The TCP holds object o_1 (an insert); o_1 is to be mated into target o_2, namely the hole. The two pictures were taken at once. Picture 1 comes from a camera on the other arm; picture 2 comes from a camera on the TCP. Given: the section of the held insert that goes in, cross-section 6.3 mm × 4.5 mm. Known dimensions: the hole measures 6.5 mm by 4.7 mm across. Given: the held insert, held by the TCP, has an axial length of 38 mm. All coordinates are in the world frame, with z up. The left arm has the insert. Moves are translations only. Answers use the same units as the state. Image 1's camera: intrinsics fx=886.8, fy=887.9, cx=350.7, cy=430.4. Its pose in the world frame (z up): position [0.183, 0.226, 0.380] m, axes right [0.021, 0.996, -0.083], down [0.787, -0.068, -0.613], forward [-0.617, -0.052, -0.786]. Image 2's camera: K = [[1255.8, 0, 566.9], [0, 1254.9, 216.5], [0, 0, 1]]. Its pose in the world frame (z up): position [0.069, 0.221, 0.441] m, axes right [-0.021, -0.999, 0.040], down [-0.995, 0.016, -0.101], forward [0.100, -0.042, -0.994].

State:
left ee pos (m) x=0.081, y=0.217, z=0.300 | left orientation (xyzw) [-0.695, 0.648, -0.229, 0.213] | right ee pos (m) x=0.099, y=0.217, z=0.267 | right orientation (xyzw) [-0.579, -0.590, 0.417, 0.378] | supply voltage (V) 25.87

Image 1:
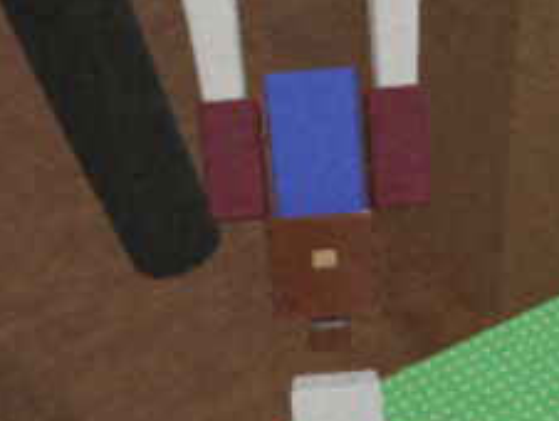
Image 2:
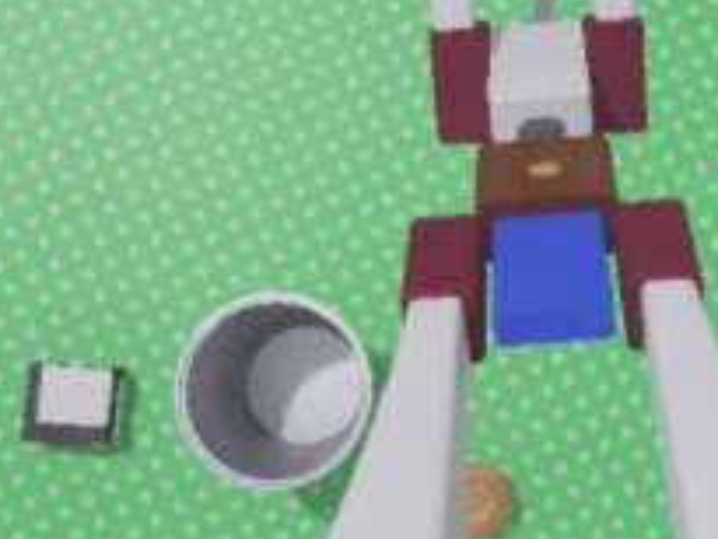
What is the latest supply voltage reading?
25.87 V

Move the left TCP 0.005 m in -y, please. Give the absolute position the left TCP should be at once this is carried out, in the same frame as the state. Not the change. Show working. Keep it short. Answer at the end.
Now at x=0.081, y=0.217, z=0.300
Move by x=0.000, y=-0.005, z=0.000
x: 0.081 + 0.000 = 0.081
y: 0.217 - 0.005 = 0.212
z: 0.300 + 0.000 = 0.300
Answer: x=0.081, y=0.212, z=0.300
